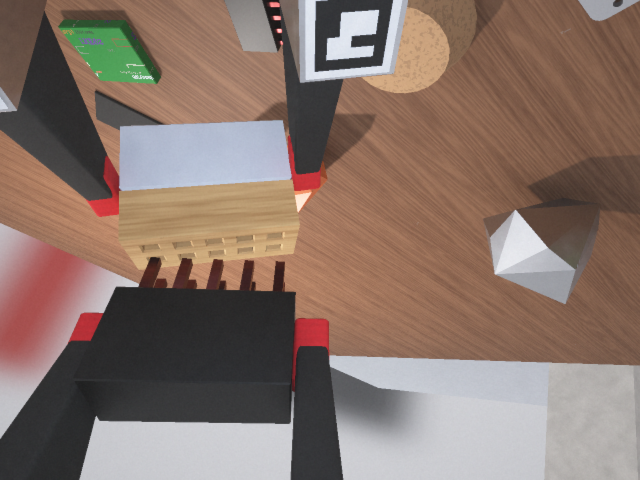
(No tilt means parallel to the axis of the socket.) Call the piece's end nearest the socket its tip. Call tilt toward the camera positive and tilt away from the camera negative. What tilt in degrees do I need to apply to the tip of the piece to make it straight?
+23.9°
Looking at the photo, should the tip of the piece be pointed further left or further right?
It should be pointed further left.
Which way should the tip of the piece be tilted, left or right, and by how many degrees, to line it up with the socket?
Left, 12.9 degrees
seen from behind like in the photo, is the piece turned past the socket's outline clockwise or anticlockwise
anticlockwise
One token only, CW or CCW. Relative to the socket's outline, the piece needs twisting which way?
CW
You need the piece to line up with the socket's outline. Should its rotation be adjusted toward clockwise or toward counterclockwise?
It should be adjusted toward clockwise.
